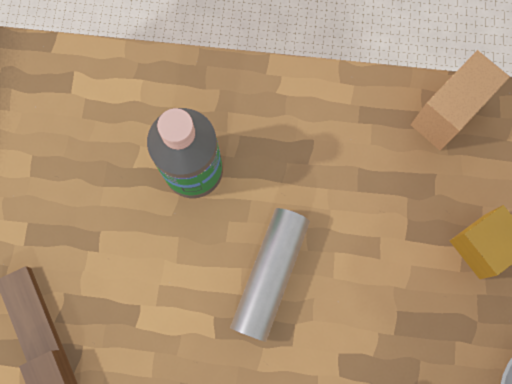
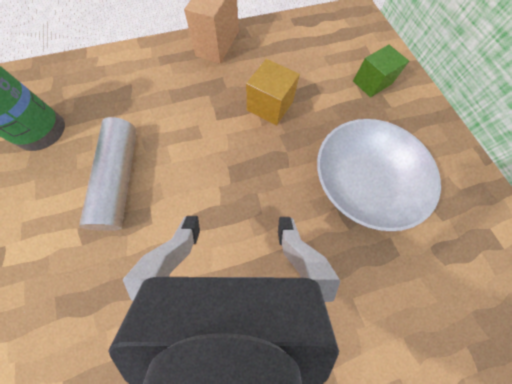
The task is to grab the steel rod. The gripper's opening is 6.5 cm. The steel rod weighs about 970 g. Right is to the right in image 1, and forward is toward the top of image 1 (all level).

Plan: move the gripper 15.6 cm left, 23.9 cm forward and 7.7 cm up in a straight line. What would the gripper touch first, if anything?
The bottle
